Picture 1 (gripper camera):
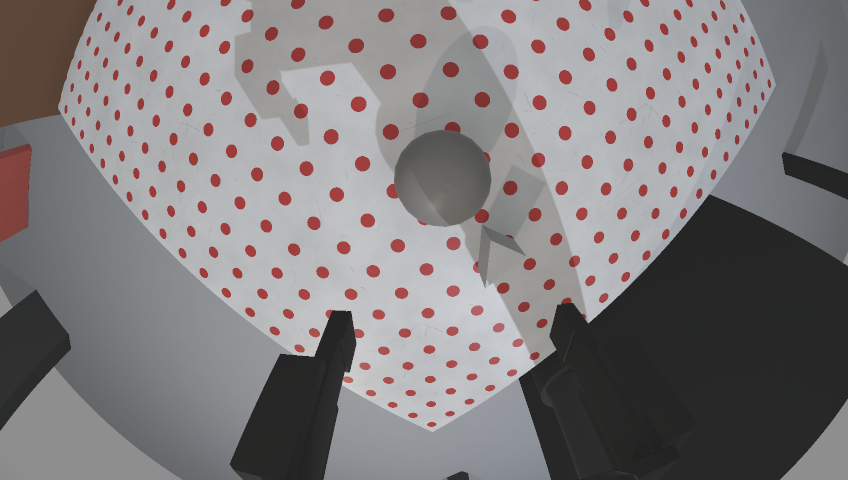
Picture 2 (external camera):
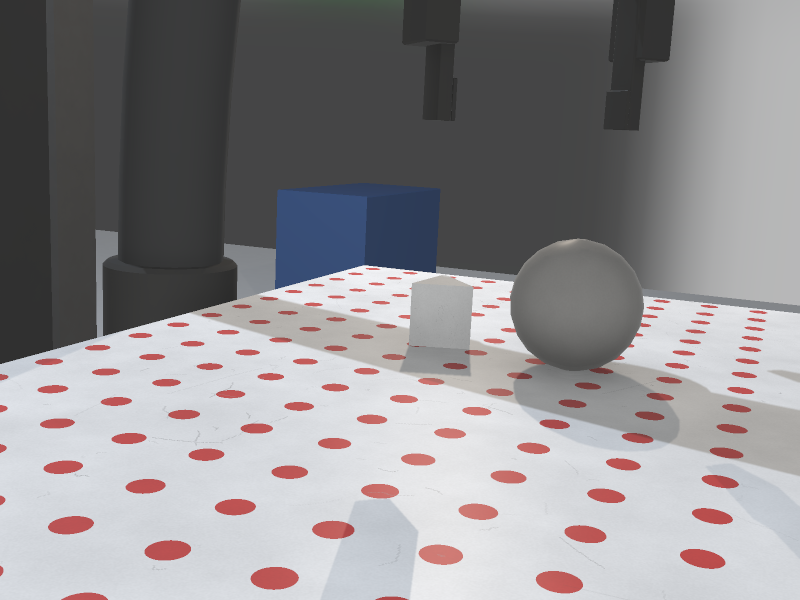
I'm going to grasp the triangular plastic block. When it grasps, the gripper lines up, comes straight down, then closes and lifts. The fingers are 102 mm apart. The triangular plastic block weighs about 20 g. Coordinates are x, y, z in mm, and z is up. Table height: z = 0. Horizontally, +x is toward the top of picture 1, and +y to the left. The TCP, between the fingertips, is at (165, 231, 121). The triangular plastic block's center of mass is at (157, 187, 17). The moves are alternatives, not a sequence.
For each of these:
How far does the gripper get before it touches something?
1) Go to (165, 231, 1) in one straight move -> About 88 mm
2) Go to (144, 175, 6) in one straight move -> All the way
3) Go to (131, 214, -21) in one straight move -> About 127 mm
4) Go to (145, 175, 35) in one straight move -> All the way
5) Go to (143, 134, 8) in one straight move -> About 132 mm
